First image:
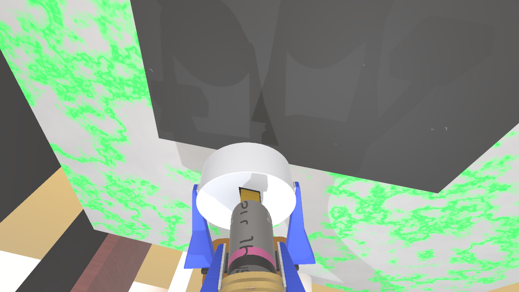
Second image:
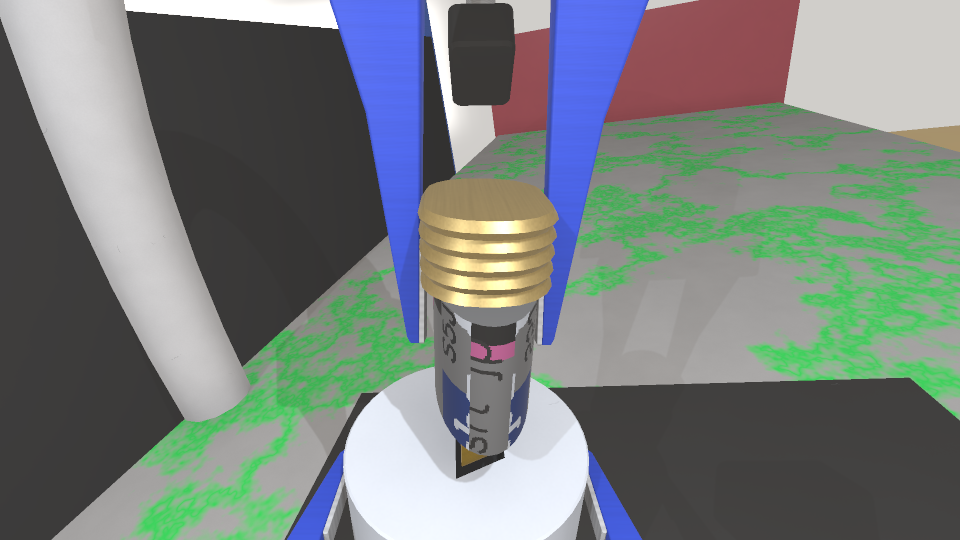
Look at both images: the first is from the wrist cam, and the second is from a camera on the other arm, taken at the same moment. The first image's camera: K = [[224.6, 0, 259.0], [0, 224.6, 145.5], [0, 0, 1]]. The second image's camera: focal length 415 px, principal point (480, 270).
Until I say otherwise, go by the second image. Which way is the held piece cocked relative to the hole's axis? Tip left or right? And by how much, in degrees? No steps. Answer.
0°

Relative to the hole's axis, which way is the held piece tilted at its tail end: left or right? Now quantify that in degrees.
0°

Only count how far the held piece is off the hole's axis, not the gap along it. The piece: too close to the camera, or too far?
Too far

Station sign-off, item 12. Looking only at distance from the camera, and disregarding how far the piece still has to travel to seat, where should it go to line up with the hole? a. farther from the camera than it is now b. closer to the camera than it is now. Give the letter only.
b

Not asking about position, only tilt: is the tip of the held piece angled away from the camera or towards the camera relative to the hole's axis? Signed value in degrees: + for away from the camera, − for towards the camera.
0

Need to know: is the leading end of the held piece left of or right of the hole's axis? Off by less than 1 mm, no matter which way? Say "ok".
ok
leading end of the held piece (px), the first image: (251, 202)
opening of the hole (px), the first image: (251, 202)
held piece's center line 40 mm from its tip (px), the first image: (252, 268)
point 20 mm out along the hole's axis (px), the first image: (251, 231)
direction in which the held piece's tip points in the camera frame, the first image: [-0.04, -0.65, 0.76]
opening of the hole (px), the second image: (477, 426)
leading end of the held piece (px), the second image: (479, 422)
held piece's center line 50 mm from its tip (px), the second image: (484, 261)
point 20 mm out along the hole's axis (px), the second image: (479, 369)
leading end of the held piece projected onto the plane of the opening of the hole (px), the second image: (479, 424)
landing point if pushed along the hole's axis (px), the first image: (251, 202)
